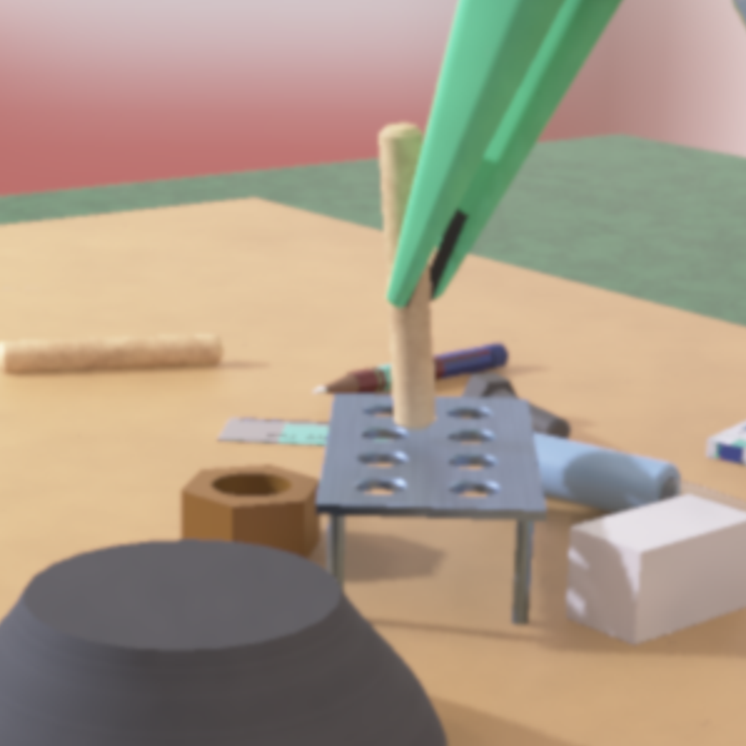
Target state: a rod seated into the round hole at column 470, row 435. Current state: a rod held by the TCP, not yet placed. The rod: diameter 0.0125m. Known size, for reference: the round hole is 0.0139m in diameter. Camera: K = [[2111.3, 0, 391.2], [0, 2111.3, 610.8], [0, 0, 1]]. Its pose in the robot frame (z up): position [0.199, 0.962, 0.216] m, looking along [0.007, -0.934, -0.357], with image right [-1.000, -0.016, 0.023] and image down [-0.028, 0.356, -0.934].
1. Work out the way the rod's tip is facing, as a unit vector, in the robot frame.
[-0.07, -0.04, -1.00]
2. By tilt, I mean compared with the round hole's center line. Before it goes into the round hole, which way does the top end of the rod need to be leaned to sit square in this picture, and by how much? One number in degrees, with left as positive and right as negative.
-4°
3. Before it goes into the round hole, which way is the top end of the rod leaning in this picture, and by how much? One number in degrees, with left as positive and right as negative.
4°
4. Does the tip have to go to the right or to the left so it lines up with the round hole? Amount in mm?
17 mm right
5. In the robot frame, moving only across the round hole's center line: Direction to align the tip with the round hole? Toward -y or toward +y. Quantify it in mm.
Can't tell exactly from this view: probably between 8 mm -y and 4 mm +y. A closer look or another angle would help.
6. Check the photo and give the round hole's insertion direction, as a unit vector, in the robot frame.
[0.00, 0.00, -1.00]
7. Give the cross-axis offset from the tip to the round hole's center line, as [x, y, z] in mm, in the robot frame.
[-16.8, -5.6, 0.0]
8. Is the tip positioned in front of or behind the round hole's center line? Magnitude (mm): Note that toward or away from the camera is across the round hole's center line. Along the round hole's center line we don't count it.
Can't tell exactly from this view: probably between 14 mm in front and 2 mm in front. A closer look or another angle would help.
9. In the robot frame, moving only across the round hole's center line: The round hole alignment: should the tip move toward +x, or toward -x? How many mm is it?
17 mm -x
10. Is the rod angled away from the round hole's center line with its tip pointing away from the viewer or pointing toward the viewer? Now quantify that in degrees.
2° away
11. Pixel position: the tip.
[415, 426]
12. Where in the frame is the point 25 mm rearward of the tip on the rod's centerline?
[411, 346]
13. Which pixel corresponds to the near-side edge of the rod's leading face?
[415, 430]
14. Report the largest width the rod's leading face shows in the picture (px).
28
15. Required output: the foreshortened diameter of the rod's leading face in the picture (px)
9
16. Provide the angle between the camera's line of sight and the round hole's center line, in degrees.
74
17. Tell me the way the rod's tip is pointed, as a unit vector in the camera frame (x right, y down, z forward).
[0.05, 0.92, 0.39]
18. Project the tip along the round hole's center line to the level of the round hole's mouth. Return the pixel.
[415, 439]
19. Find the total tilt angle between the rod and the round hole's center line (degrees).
5
